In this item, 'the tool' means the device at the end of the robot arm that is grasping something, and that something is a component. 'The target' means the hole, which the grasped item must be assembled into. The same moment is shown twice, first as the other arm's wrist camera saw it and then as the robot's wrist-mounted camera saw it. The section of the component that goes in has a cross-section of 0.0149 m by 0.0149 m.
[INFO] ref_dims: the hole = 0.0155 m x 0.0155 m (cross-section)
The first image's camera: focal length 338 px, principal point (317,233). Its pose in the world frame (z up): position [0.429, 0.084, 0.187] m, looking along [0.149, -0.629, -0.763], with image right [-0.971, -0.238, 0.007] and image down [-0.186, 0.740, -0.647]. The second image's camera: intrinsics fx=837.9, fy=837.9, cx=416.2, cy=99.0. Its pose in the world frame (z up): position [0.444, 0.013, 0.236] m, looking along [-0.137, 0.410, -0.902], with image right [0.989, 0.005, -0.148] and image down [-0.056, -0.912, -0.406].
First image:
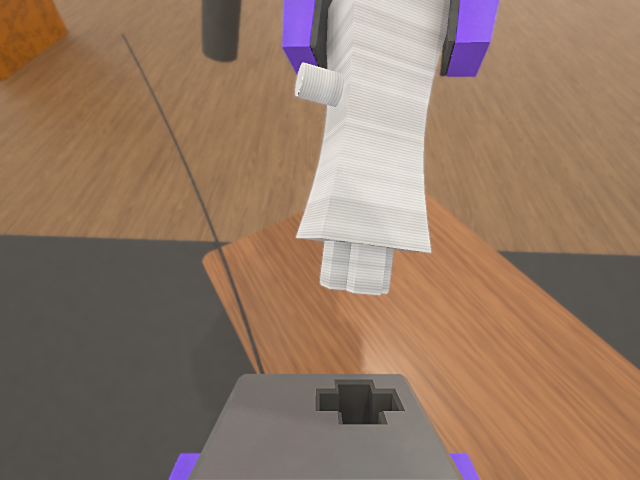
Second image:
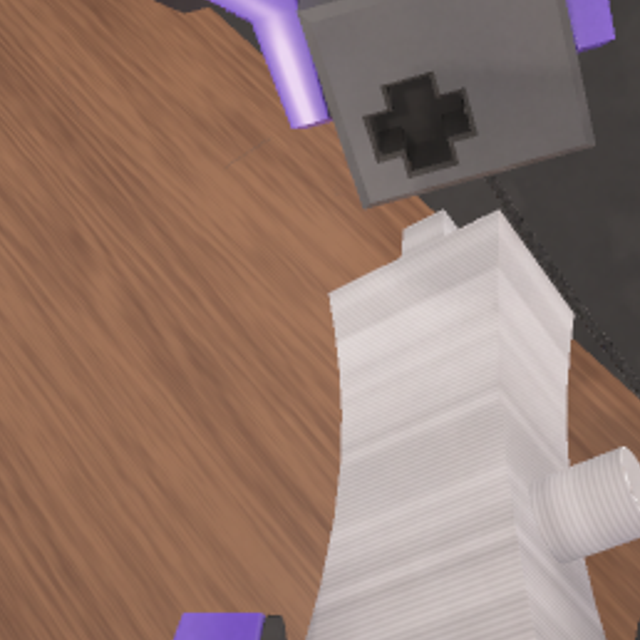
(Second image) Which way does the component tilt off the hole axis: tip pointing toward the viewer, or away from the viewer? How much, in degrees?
toward, 6 deg

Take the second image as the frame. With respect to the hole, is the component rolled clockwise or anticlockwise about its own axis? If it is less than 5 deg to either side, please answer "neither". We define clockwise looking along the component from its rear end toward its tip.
anticlockwise

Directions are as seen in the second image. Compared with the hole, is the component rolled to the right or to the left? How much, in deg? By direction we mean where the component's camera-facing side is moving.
left, 18 deg

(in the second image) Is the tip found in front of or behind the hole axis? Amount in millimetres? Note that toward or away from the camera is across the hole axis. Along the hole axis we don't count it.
behind, 11.6 mm

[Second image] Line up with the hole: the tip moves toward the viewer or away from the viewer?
toward

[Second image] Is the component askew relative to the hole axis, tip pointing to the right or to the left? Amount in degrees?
right, 7 deg

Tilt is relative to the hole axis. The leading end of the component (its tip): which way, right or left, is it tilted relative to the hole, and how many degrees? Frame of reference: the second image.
Right, 7°

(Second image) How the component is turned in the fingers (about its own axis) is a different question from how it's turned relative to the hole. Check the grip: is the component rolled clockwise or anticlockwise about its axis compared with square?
anticlockwise

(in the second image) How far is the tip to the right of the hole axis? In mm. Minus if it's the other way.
0.6
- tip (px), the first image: (353,289)
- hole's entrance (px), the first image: (357,398)
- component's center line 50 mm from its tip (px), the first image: (377,82)
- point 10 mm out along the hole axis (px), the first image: (357,350)
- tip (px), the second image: (450,253)
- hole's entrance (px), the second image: (420,126)
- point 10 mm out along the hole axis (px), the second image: (426,152)
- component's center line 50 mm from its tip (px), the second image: (459,602)
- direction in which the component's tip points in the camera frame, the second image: [0.02, -0.48, 0.88]
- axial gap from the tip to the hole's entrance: 20.0 mm
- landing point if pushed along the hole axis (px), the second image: (437,188)
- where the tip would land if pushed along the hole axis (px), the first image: (353,373)
